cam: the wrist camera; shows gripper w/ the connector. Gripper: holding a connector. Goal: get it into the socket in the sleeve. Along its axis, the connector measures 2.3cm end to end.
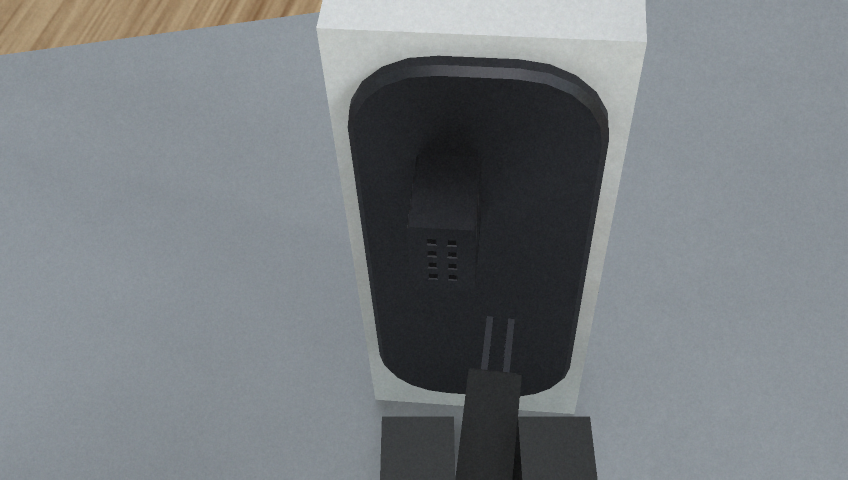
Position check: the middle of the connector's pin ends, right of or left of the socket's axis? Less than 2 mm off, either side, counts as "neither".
Right

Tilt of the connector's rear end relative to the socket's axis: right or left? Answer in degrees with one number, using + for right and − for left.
-2

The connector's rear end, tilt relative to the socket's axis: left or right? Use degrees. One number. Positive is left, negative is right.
2

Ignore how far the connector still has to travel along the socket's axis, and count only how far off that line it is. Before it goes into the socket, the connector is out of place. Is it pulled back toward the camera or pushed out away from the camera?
Pushed out

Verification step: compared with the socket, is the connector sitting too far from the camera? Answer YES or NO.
YES

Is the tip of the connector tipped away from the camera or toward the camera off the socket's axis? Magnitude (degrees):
5° toward

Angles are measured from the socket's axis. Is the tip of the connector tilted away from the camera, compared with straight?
No

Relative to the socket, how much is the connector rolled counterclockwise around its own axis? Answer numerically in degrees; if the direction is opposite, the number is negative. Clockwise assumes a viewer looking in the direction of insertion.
-2
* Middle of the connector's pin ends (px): (499, 333)
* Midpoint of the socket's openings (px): (442, 260)
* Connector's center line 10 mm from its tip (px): (490, 409)
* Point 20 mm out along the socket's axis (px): (427, 404)
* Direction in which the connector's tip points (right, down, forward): [0.13, -0.85, 0.51]
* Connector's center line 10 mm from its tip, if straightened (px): (494, 407)
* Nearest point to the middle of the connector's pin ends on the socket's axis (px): (436, 317)
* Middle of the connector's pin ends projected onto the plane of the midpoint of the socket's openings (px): (502, 275)
